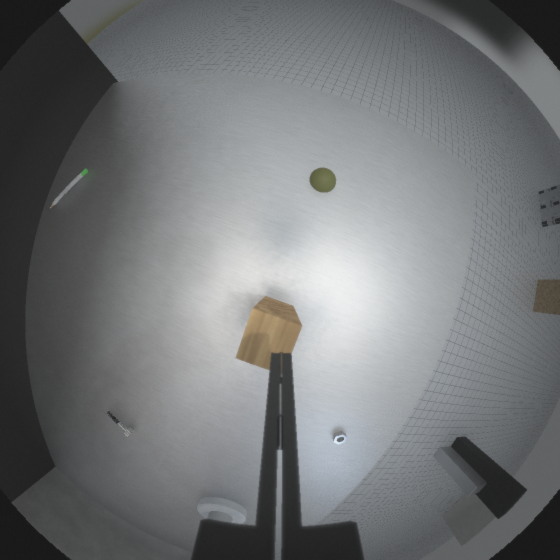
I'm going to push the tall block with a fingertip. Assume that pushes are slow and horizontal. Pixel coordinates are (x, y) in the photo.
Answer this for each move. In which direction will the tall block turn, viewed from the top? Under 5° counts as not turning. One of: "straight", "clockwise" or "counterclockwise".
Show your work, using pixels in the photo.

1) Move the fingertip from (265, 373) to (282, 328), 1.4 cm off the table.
Center of mass: (271, 325)
Looking along the push, its line passes 1.2 cm right of the center of mass.
Pushing on the right turns it counterclockwise.
Answer: counterclockwise
